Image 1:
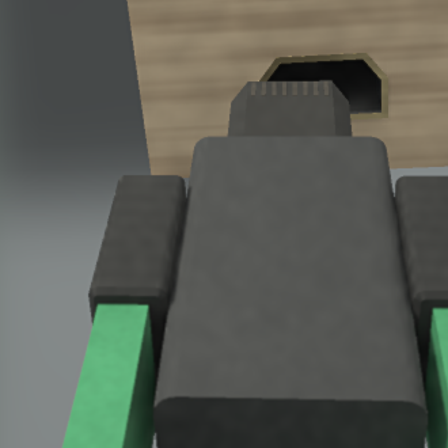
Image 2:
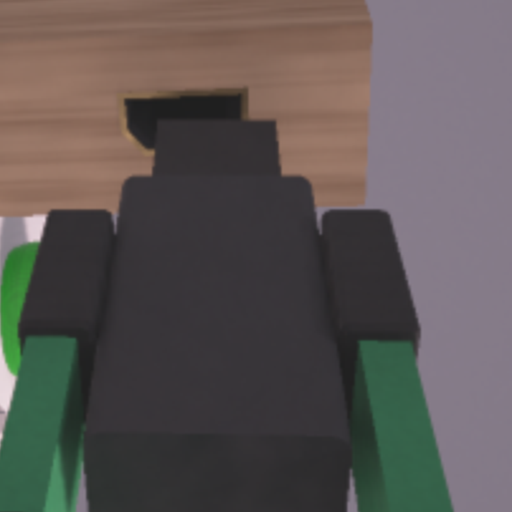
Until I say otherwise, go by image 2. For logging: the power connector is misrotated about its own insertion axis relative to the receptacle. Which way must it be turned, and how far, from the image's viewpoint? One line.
counterclockwise 3 degrees

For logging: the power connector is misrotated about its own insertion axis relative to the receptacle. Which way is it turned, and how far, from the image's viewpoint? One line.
clockwise 3 degrees

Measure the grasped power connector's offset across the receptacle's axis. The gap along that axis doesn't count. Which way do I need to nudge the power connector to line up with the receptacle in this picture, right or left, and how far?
Left, 4.1 mm
